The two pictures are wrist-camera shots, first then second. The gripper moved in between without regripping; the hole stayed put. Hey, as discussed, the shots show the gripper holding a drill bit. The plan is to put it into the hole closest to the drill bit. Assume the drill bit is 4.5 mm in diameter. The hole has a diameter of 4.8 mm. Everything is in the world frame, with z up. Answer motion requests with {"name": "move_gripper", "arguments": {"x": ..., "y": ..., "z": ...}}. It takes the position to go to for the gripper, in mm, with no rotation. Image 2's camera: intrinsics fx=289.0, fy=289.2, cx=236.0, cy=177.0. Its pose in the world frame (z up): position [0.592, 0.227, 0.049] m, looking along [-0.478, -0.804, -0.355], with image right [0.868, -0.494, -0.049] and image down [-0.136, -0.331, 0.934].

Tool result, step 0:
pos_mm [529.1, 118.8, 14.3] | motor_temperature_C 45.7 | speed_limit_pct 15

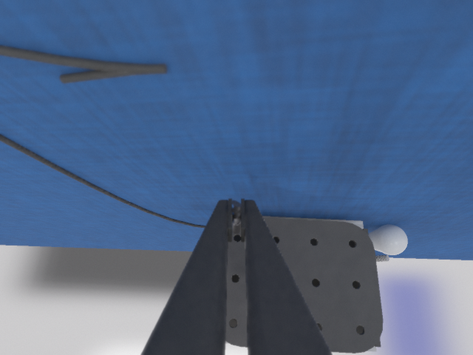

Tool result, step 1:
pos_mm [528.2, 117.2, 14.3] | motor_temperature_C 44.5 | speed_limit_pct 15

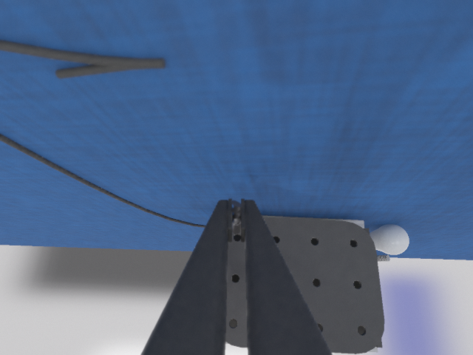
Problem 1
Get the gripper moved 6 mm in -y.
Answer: {"name": "move_gripper", "arguments": {"x": 528.2, "y": 111.2, "z": 14.3}}
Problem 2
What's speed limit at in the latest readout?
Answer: 15%
